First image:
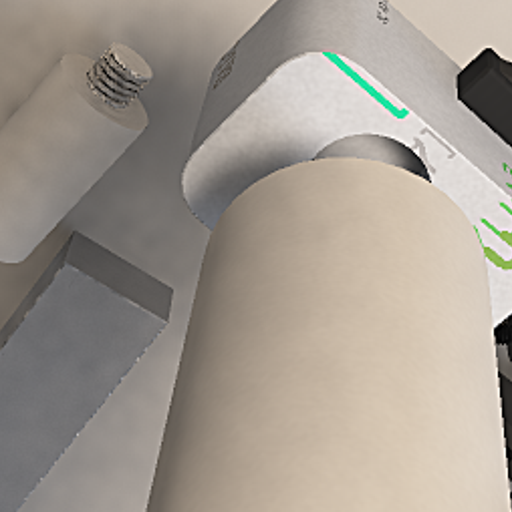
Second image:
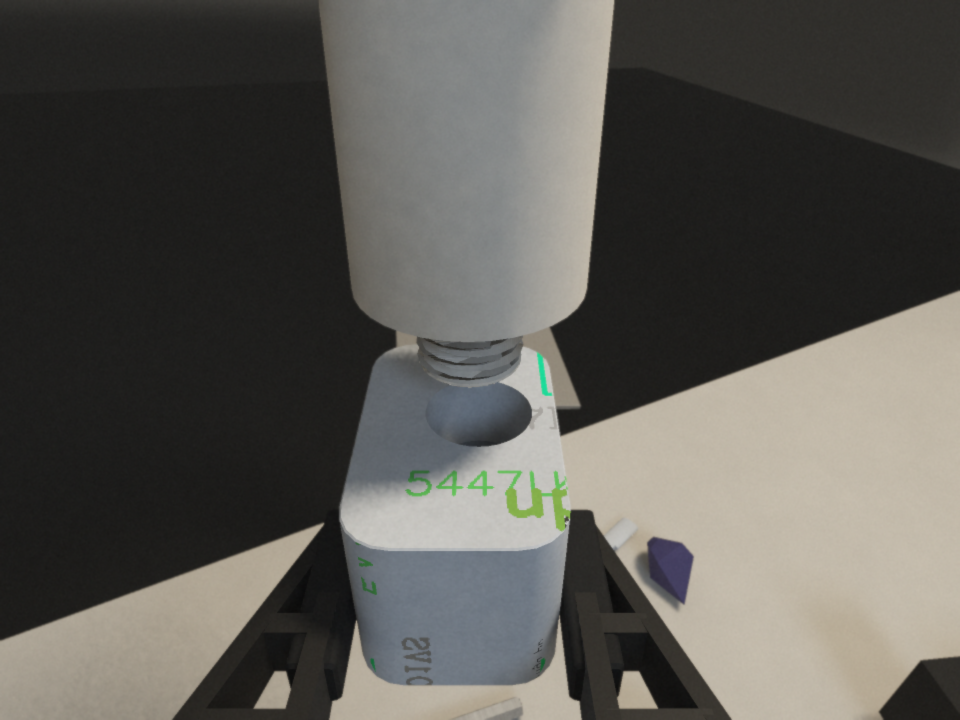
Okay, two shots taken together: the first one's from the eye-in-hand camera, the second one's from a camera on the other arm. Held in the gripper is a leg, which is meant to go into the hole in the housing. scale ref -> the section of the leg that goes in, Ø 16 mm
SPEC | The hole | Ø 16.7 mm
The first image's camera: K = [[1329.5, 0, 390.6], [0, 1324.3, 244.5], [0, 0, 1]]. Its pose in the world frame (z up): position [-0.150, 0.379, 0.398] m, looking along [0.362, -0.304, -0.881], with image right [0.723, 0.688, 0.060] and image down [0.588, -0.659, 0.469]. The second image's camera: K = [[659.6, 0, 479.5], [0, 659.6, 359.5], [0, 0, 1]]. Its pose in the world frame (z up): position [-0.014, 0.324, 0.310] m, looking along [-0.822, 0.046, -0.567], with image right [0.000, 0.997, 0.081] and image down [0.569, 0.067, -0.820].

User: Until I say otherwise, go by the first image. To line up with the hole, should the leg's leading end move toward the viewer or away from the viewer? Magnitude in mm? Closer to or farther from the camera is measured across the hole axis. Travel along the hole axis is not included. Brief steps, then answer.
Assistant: The first image: leading end at [348, 225], hole at [367, 192]
The second image: leading end at [470, 358], hole at [478, 411]
Let g be the gap along the axis, d the offset away from the first image's camera, and s the offset to the right in the first image
s ≈ -2.1 mm
In the first image it looks 4.1 mm out along the axis: 0.48 g + 0.88 d + 0.01 s = 4.1
In the second image it looks 7.9 mm out along the axis: 0.78 g - 0.4 d - 0.48 s = 7.9
Solving: g = 8.8 mm, d = -0.1 mm
Final answer: 0.1 mm away
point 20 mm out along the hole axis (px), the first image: [363, 275]
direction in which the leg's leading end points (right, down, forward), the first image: [0.00, -0.52, 0.86]
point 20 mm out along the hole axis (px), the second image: [478, 298]
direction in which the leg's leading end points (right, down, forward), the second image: [0.00, 0.83, 0.56]
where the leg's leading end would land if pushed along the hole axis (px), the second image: [470, 404]
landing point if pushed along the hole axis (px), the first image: [350, 190]
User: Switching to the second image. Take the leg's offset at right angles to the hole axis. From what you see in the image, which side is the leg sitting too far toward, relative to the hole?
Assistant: The left
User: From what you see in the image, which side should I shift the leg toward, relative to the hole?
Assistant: The right
